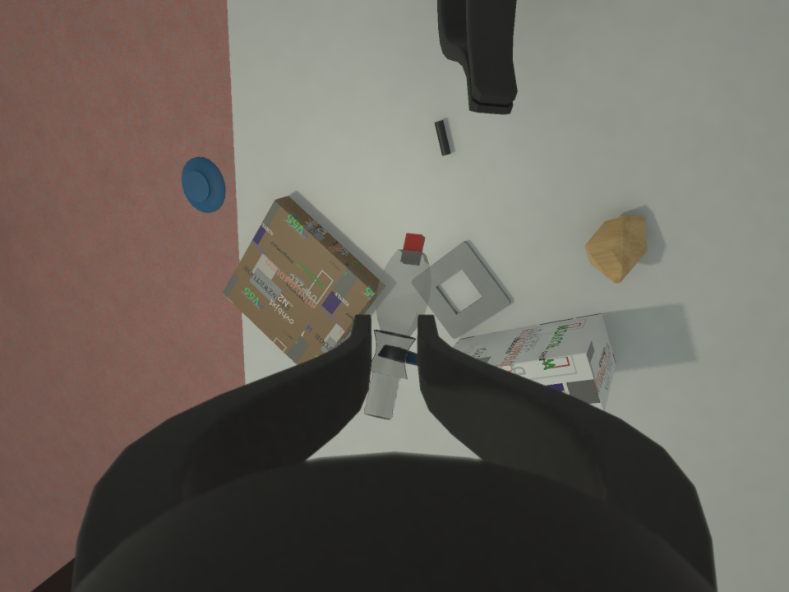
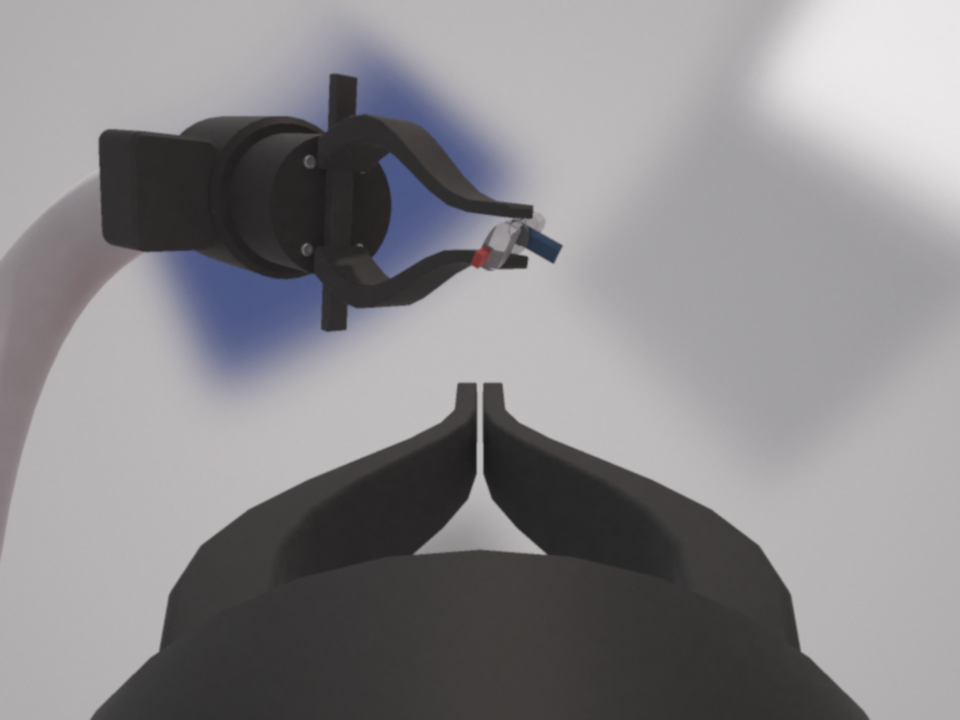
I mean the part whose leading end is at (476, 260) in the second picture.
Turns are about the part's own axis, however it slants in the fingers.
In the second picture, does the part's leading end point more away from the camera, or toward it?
toward
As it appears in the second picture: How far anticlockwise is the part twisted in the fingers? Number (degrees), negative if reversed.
-22.6
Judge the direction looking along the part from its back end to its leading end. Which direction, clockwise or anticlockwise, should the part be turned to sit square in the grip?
clockwise
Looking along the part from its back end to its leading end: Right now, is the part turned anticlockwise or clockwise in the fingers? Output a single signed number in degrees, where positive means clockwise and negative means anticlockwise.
-22.6
